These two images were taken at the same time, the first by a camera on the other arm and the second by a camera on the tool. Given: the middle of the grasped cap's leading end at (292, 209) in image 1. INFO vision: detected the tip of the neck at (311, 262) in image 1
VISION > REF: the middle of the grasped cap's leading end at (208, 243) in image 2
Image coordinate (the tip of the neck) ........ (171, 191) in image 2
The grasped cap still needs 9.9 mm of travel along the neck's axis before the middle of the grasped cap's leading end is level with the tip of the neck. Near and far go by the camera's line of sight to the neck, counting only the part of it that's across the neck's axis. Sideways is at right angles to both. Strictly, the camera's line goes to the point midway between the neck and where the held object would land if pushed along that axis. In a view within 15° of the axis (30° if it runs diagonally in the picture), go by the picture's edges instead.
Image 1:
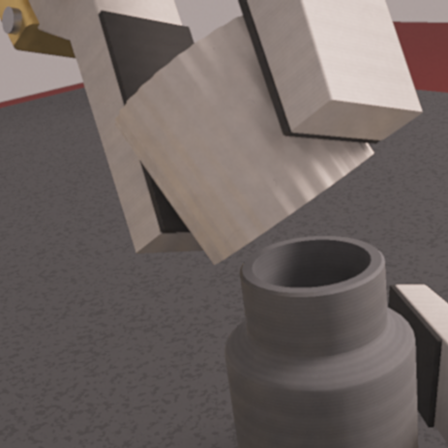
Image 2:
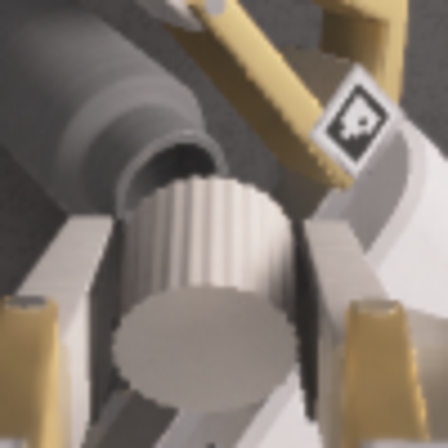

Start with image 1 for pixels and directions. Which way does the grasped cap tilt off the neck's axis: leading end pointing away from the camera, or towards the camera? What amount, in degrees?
18° towards
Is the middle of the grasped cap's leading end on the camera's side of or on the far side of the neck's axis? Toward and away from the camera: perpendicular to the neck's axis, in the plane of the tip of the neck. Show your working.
Image 1: leading end at (292, 209), neck at (311, 262)
Image 2: leading end at (208, 243), neck at (171, 191)
Let g be the gap along the axis, d the offset away from image 1's camera, and s the offset to the right in image 1
s ≈ -1.9 mm
In image 1 it looks 7.5 mm out along the axis: 0.92 g + 0.4 d = 7.5
In image 2 it looks 9.8 mm out along the axis: 0.71 g - 0.7 d + 0.02 s = 9.8
Solving: g = 9.9 mm, d = -4.0 mm
Answer: Camera's side
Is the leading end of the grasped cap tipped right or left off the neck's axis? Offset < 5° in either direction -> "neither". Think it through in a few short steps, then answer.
Leading end at (292, 209)
20 mm back along its center line: (209, 89)
If it were straight, that would be at (278, 62)
The difference has a component of 74.2 px left
At about 7.52 px/mm, that's 74.2 / 7.52 = 9.9 mm
Its tail end leans asin(9.9 / 20) = 30° that way, so its leading end points right
Answer: Right
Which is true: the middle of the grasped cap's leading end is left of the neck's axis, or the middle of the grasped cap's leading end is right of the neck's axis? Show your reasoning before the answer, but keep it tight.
Leading end at (292, 209), neck at (311, 262)
Gap along the axis ≈ 9.9 mm
Pushed straight on, it lands at (299, 274)
Its miss has a component of 13.2 px left
Scale that way ≈ 6.87 px/mm
Offset = 13.2 / 6.87 = 1.9 mm
Answer: Left
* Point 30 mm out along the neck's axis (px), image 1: (293, 55)
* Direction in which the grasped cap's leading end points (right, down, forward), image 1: [0.58, 0.81, 0.06]
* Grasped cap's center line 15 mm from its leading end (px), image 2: (206, 309)
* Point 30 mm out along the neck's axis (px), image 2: (280, 292)
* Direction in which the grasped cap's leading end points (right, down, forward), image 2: [-0.02, -0.64, 0.76]
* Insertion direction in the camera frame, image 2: [-0.58, -0.50, 0.64]
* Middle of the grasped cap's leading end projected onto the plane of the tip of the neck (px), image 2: (175, 212)
